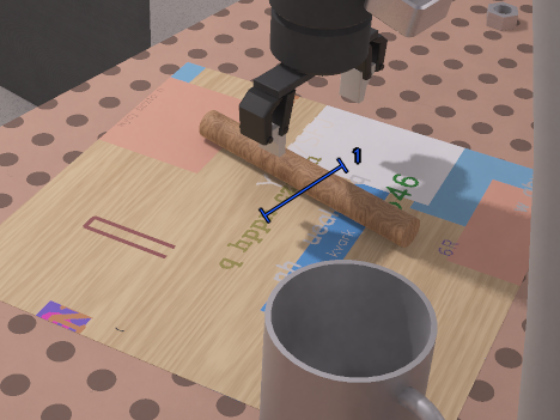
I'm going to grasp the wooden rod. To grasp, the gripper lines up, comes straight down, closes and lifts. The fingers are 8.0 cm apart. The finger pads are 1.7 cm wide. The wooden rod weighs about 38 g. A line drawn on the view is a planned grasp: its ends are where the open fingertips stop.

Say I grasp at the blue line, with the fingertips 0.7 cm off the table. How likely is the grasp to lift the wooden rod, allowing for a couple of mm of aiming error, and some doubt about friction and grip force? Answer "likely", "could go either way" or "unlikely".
likely
